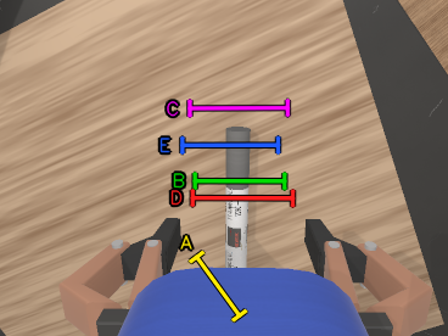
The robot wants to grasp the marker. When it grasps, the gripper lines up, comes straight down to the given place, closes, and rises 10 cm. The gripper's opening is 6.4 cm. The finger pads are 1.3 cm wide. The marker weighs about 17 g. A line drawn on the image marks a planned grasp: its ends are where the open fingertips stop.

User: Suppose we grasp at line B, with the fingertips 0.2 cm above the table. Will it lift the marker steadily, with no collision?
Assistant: Yes
